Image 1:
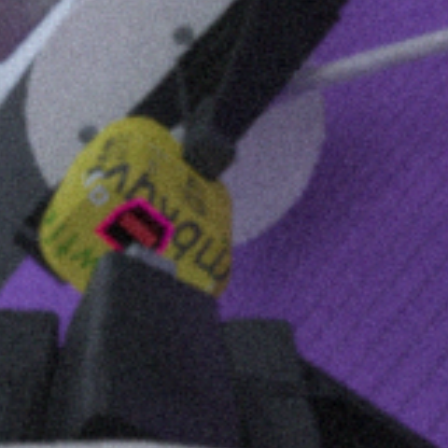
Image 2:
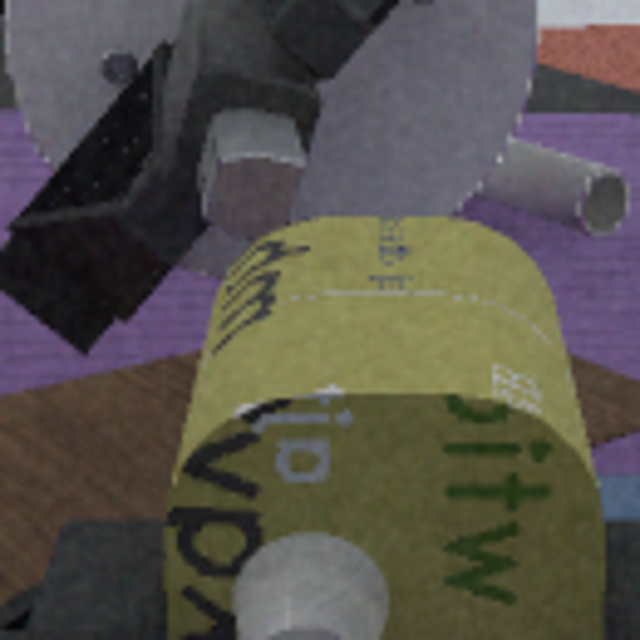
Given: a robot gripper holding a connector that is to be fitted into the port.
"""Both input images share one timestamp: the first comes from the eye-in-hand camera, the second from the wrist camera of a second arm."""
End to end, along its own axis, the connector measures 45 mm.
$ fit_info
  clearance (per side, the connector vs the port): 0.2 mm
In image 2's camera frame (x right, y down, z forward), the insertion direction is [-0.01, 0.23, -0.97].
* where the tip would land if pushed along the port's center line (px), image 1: (161, 194)
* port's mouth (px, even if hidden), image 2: (327, 366)
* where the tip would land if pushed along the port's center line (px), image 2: (221, 345)
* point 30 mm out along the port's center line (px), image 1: (110, 336)
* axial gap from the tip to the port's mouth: 27 mm

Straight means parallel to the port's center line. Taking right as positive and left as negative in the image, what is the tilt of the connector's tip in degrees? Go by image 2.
9°

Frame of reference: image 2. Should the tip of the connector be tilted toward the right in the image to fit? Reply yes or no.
no

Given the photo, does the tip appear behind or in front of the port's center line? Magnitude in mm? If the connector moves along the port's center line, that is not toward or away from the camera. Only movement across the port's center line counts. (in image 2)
in front, 1 mm
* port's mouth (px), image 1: (137, 232)
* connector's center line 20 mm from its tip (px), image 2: (238, 119)

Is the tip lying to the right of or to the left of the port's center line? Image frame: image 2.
left

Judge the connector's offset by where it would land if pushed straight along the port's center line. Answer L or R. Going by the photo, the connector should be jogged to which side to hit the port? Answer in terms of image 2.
R
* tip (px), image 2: (253, 197)
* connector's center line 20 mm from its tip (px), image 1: (140, 350)

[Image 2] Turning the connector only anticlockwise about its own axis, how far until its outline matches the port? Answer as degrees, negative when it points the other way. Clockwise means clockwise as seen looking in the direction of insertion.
-16
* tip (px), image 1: (142, 277)

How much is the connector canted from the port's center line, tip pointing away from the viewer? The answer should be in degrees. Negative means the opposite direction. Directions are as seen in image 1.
8

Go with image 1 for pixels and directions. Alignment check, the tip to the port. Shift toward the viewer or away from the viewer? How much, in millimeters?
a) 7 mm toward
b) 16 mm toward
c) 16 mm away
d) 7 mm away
d

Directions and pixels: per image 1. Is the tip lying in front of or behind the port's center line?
in front

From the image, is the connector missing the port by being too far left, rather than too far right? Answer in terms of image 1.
No

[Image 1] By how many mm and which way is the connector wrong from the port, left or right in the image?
2 mm right
